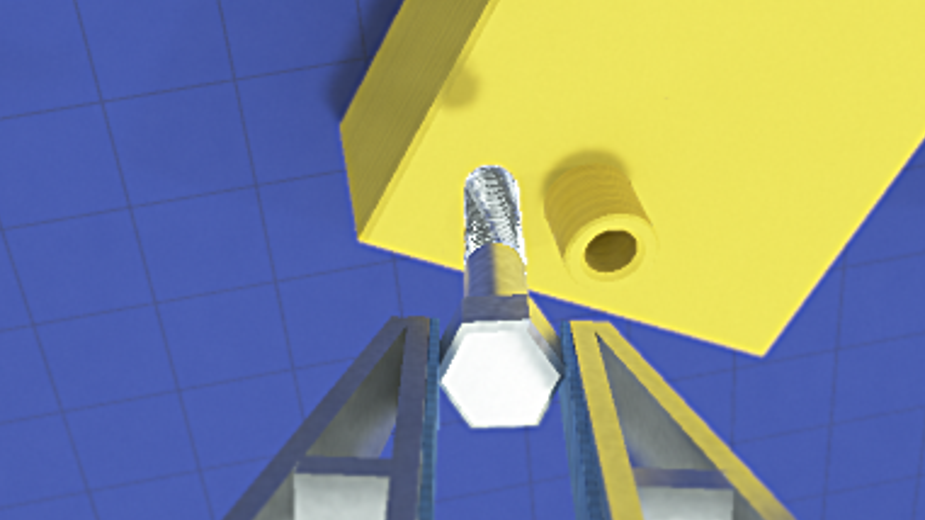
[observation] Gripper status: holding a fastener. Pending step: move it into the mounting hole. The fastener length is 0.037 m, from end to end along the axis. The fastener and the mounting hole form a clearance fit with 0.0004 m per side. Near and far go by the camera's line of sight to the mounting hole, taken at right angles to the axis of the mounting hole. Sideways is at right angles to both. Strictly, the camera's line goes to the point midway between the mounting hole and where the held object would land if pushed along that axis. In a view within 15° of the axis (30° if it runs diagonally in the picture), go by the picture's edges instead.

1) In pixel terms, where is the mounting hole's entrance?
[612, 255]

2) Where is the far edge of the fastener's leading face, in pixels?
[499, 211]

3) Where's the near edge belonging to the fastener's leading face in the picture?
[482, 164]

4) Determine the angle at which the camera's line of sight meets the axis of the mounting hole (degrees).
44.3°

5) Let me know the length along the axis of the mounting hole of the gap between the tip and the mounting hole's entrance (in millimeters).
3.6 mm

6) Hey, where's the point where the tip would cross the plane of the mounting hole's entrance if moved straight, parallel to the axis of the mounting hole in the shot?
[484, 168]

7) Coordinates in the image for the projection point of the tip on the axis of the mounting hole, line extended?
[622, 275]

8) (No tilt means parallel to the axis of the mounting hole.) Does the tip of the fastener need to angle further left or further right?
Further left

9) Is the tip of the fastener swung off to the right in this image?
Yes.

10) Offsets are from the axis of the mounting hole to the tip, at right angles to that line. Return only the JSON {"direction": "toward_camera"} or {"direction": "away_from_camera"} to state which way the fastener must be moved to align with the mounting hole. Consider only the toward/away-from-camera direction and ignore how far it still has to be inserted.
{"direction": "away_from_camera"}

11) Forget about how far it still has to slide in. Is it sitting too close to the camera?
Yes

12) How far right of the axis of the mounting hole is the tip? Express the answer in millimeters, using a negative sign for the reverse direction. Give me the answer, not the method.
-10.2

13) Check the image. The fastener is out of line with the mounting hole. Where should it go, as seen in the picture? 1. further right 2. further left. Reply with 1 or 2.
1

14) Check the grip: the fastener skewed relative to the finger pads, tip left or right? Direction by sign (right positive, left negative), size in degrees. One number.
0.0

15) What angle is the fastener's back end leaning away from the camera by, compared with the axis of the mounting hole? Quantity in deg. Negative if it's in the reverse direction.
-16.8

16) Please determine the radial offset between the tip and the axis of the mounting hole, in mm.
21.8 mm

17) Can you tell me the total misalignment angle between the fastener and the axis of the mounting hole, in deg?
17.7°
